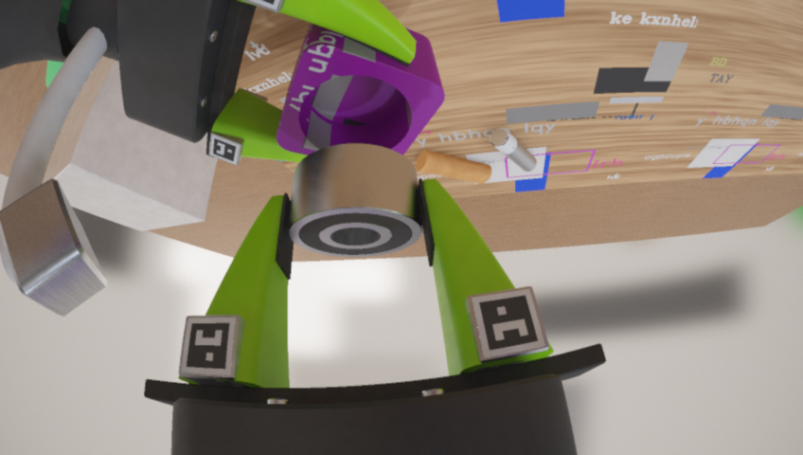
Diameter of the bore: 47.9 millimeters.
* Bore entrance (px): [355, 121]
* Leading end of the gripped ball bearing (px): [355, 180]
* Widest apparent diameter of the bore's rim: 113 px
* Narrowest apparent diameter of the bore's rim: 83 px
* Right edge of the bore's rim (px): [411, 123]
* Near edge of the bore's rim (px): [356, 75]
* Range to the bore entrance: 14.4 cm
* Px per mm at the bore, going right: 2.4
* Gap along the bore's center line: 28.5 mm
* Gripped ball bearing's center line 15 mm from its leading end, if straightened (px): [355, 214]
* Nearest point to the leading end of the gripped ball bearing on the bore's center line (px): [353, 173]

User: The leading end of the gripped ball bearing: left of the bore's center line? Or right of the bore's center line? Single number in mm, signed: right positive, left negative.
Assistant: 0.5

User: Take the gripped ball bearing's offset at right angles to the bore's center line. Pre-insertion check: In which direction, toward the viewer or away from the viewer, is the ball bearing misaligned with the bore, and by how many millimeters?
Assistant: Away from the viewer, 4.3 mm

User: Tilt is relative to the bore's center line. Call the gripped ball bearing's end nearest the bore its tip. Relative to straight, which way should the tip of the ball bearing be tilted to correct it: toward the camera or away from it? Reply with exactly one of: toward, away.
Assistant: away

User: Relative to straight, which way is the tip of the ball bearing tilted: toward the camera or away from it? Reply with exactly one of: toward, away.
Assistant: toward
